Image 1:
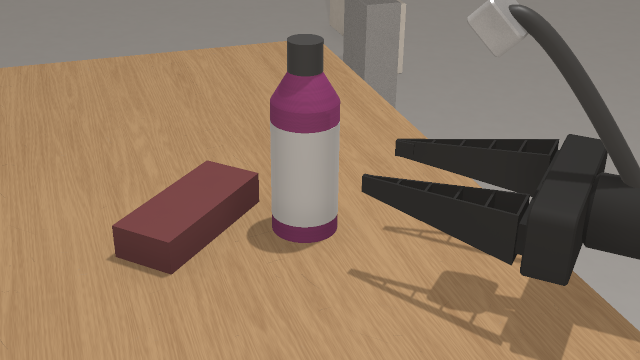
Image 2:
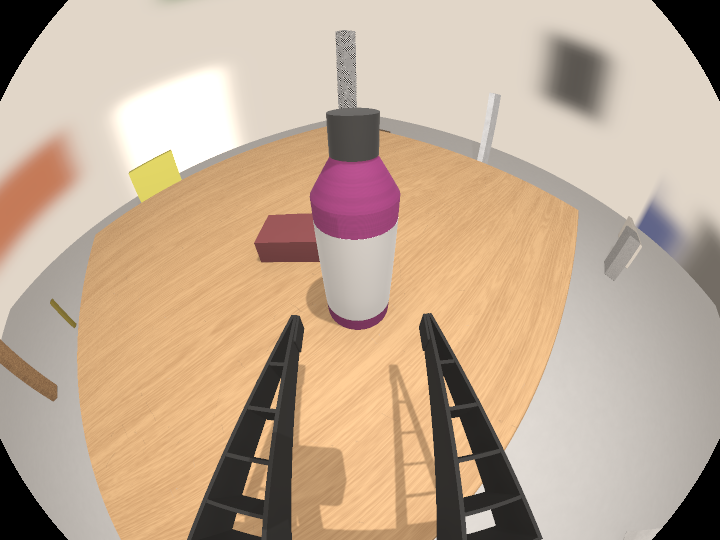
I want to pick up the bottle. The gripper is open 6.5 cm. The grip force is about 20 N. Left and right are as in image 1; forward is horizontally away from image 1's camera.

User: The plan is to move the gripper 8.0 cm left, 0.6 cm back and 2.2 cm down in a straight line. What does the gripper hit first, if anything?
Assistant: The bottle
